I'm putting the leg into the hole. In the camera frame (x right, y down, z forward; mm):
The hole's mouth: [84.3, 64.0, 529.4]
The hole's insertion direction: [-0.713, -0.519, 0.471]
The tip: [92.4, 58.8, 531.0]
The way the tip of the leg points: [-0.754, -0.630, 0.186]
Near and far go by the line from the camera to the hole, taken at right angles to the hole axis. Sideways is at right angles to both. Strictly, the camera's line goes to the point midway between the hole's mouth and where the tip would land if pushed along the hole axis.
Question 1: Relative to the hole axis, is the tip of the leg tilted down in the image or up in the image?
up
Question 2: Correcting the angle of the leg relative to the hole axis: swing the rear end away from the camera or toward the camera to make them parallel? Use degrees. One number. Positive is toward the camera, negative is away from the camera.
17
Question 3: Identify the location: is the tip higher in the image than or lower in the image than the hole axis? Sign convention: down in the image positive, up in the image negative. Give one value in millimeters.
-9.0
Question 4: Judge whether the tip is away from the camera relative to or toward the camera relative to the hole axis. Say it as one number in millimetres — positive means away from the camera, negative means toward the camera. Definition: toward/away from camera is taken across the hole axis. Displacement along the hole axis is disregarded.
3.1
